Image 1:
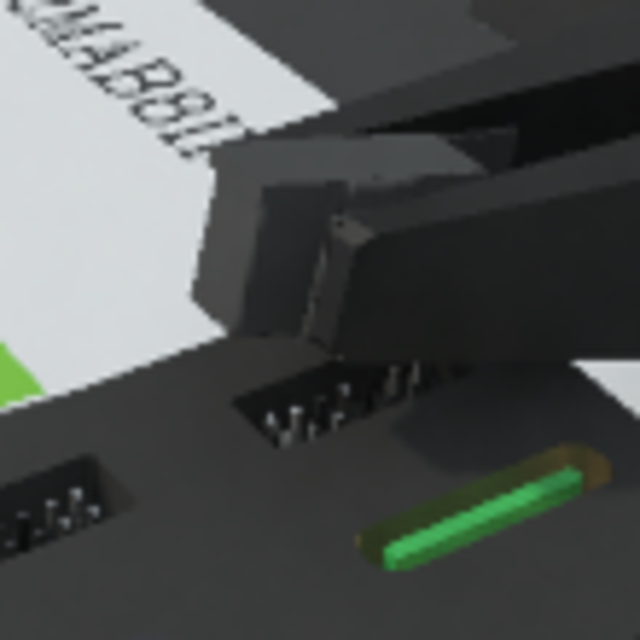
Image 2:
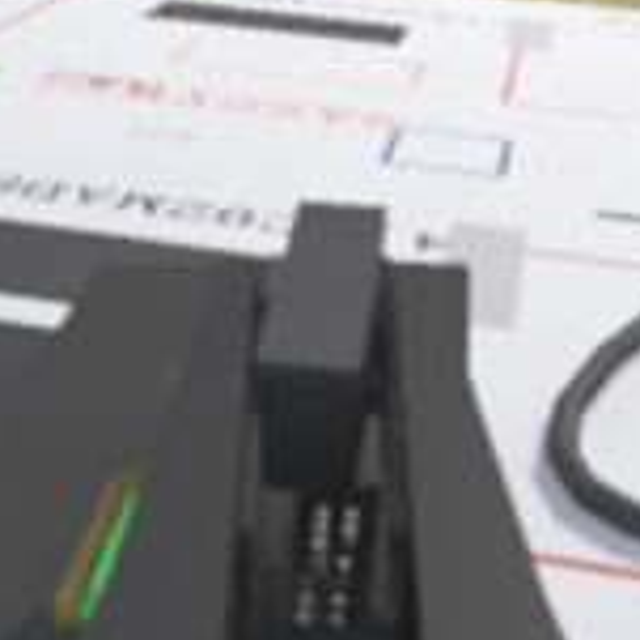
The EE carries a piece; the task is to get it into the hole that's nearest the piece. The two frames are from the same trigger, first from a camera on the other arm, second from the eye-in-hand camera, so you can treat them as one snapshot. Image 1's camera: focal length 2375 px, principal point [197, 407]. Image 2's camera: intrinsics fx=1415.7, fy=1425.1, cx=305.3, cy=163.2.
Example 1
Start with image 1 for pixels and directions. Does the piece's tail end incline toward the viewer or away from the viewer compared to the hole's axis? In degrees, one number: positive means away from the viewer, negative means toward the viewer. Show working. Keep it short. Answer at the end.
Leading end at [314, 309]
10 mm back along its center line: [338, 213]
If it were straight, that would be at [321, 221]
The difference has a component of 12.1 px away from the viewer
At about 6.1 px/mm, that's 12.1 / 6.1 = 2.0 mm
Its tail end leans asin(2.0 / 10) = 12° that way, so its leading end points toward the viewer
Answer: 12
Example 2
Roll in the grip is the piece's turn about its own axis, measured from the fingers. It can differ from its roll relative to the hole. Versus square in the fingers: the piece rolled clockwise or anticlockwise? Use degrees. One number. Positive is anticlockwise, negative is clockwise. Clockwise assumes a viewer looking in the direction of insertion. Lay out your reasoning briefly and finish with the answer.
Across its leading end, its midline runs from [208, 319] to [414, 300]
Square in the fingers, that would run from [218, 327] to [404, 292]
So it's rolled about 7° clockwise
Answer: -7
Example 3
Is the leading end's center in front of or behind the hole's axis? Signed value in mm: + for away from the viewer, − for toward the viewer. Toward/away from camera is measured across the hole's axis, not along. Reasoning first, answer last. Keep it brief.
Image 1: leading end at [314, 309], hole at [355, 385]
Image 2: leading end at [325, 408], hole at [328, 548]
Let g be the gap along the axis, d the offset away from image 1's camera, and s the offset to the right in image 1
s ≈ -4.5 mm
In image 1 it looks 6.8 mm out along the axis: 0.79 g + 0.62 d + 0.01 s = 6.8
In image 2 it looks 13.1 mm out along the axis: 0.85 g - 0.37 d - 0.38 s = 13.1
Solving: g = 11.7 mm, d = -3.9 mm
Answer: -3.9
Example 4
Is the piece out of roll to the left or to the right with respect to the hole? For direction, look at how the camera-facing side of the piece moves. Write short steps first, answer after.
Across its leading end, its midline runs from [208, 319] to [414, 300]
Matched to the hole, that would run from [211, 322] to [412, 297]
So it's rolled about 2° to the left
Answer: left
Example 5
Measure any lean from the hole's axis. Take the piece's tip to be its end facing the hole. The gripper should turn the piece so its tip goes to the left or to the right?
So the tip goes to the right.
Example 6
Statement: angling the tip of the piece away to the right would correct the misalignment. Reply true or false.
true
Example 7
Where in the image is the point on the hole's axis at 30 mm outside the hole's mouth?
[377, 125]
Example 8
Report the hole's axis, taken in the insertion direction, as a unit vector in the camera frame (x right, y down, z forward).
[-0.03, 0.78, 0.63]
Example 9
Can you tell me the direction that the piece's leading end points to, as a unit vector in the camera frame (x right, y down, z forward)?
[-0.19, 0.87, 0.46]
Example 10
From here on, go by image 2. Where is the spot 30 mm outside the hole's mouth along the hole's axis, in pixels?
[315, 254]
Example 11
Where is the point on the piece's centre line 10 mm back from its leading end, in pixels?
[326, 326]
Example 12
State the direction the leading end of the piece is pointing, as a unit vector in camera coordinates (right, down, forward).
[0.00, 0.85, 0.52]
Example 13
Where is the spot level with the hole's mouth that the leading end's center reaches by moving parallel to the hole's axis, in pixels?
[330, 515]
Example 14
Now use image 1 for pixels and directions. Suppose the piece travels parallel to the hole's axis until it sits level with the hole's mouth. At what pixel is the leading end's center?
[308, 406]
